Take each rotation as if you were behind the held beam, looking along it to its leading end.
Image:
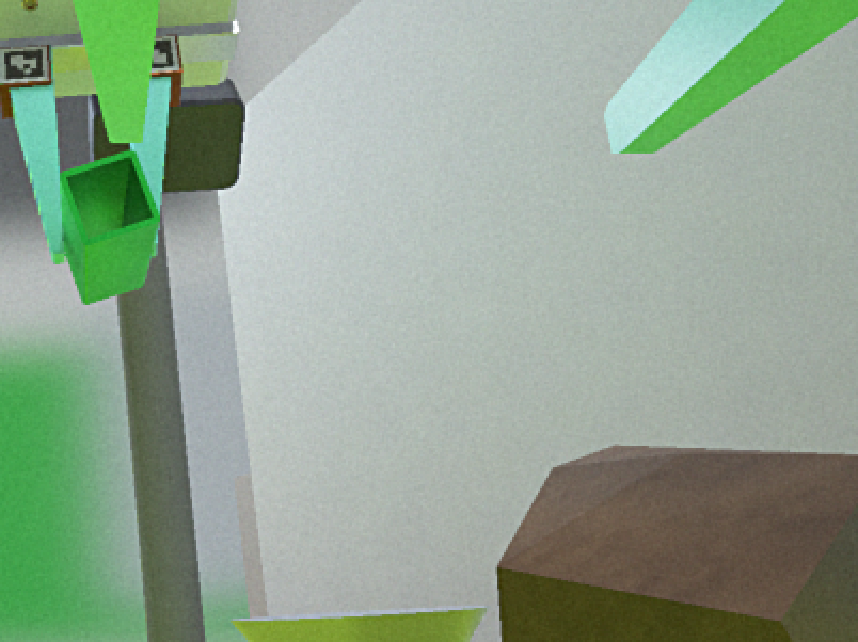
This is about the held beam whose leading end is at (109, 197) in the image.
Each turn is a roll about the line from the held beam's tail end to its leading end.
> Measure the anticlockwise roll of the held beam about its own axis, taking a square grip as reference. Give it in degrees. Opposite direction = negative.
-15
